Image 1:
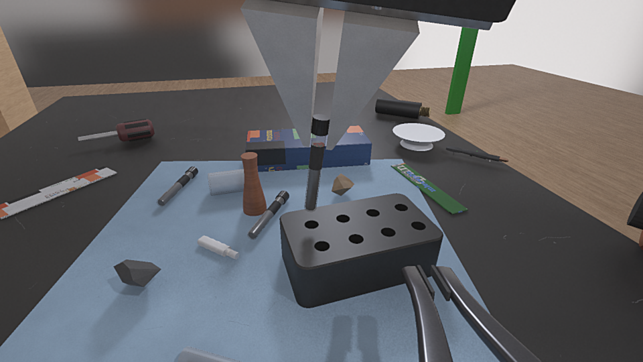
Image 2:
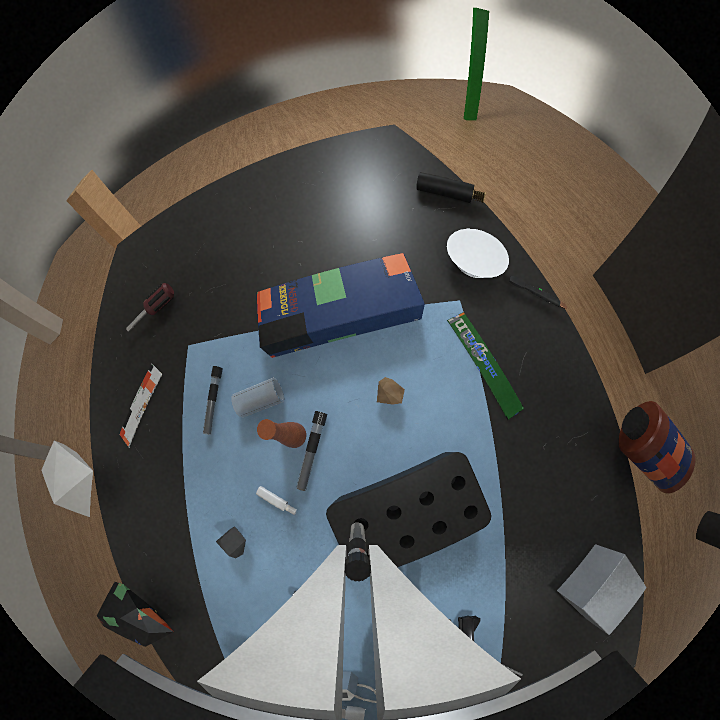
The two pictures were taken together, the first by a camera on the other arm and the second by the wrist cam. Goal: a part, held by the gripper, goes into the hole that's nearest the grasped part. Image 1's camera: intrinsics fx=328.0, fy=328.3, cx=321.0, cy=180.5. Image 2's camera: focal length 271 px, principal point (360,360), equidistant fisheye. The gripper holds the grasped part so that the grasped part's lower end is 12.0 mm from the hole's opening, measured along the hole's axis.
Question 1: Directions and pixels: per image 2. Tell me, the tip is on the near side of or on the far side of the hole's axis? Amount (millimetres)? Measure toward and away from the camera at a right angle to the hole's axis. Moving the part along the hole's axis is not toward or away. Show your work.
Image 2: tip at (357,528), hole at (361,525)
Image 1: tip at (310,208), hole at (311,224)
Let g be the gap along the axis, d the offset away from image 2's camera, and s the offset to the right in image 2
s ≈ -1.4 mm
In image 2 it looks 2.7 mm out along the axis: 0.29 g + 0.96 d + 0.01 s = 2.7
In image 1 it looks 10.4 mm out along the axis: 0.8 g - 0.54 d - 0.26 s = 10.4
Solving: g = 12.0 mm, d = -0.8 mm
So: near side, 0.8 mm
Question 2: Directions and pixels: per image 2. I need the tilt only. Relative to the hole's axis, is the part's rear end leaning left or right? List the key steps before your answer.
Tip at (357,528)
50 mm back along its center line: (357,558)
If it were straight, that would be at (344,557)
The difference has a component of 12.1 px right
At about 2.29 px/mm, that's 12.1 / 2.29 = 5.3 mm
Its rear end leans asin(5.3 / 50) = 6° that way, so its tip points left
So: right
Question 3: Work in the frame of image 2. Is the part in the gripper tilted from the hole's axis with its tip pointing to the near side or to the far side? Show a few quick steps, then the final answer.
If it were straight, the part would be seen about 18° from end-on
It's seen about 17° from end-on
Its rear end leans 18 - 17 = 1° to the near side, so its tip points to the far side
So: far side
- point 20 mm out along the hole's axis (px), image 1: (311,199)
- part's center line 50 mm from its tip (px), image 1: (318,139)
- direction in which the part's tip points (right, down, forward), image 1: [-0.12, 0.86, 0.50]
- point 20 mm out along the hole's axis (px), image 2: (357,533)
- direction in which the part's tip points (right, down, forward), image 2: [-0.01, 0.33, 0.94]
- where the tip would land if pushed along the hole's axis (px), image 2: (359,523)
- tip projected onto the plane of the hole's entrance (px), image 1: (310,223)
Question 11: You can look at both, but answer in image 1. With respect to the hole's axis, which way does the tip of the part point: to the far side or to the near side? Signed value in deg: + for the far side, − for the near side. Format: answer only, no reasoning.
1
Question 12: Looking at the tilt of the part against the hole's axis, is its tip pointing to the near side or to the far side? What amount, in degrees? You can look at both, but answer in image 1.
far side, 1 degree
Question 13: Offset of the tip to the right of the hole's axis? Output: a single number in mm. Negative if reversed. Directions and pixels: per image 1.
-0.9
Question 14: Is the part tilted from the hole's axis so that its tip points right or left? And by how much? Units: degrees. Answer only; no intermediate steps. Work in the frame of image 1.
left, 6 degrees
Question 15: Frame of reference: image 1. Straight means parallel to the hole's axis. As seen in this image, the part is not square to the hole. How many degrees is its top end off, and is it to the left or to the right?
6 degrees, to the right
